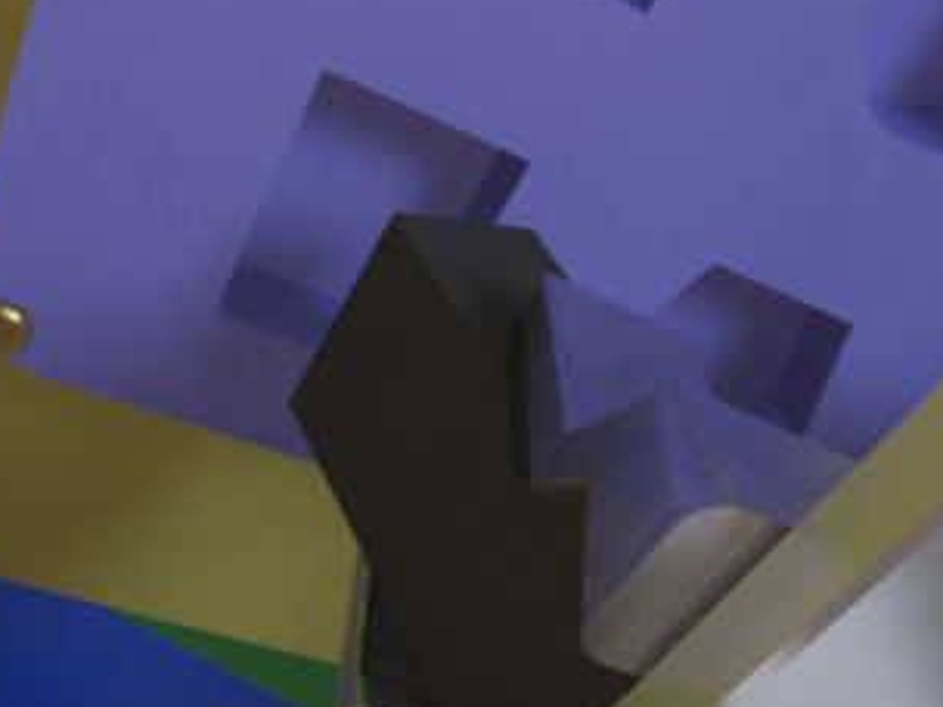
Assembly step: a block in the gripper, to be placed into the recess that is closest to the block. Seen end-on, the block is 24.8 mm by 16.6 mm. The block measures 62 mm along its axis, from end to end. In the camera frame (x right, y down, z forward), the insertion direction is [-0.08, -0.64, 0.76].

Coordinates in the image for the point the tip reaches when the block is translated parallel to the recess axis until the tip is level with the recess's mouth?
(405, 255)
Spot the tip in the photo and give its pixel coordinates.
(407, 314)
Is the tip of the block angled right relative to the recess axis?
no
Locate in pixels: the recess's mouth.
(367, 240)
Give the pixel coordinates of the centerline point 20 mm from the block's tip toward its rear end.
(499, 469)
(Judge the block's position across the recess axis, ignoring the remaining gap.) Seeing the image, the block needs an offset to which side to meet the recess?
The left
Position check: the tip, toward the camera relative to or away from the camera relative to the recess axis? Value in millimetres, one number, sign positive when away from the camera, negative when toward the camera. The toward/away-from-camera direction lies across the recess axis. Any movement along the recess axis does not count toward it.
2
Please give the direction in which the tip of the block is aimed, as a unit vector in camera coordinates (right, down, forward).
[-0.46, -0.74, 0.49]
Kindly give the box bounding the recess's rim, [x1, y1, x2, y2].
[214, 67, 531, 380]
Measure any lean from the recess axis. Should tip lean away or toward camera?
away
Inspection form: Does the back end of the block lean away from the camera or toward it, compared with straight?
The back end leans 14.6° away from the camera.
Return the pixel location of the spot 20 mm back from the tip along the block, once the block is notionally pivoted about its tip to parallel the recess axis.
(412, 447)
